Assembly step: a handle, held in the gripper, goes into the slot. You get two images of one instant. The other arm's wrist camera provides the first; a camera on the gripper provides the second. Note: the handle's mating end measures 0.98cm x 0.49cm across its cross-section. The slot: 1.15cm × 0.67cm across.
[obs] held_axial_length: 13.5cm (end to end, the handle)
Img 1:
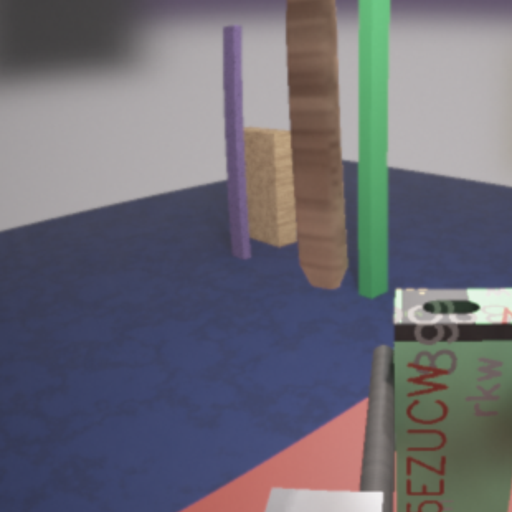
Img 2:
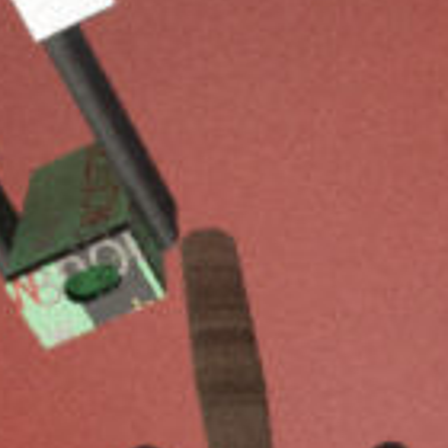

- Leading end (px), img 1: (325, 284)
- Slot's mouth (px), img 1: (451, 307)
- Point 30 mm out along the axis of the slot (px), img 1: (455, 154)
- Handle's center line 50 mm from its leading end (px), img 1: (310, 11)
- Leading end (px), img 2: (206, 235)
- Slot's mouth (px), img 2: (91, 284)
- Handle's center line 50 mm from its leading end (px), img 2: (233, 401)
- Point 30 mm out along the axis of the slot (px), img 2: (84, 376)
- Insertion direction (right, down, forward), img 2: [-0.04, -0.45, 0.89]
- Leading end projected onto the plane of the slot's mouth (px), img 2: (204, 221)
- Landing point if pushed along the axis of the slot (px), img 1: (326, 311)
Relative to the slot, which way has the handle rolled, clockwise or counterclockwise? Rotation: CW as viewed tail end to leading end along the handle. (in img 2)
Clockwise
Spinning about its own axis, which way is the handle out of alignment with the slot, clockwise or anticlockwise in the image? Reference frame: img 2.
It's out clockwise.
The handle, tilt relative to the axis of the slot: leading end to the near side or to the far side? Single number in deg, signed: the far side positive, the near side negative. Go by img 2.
+1
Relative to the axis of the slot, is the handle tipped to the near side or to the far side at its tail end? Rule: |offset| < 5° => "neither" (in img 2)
neither
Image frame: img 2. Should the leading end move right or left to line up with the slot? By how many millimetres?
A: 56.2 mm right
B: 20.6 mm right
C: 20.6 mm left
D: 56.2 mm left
C
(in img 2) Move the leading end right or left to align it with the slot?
Left
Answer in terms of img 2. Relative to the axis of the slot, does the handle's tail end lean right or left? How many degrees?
Right, 1°
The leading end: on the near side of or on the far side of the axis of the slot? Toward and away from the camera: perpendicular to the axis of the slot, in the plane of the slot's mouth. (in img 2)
Near side
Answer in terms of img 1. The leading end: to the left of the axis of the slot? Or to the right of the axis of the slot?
Left
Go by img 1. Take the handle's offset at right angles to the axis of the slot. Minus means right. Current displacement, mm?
24.3 mm
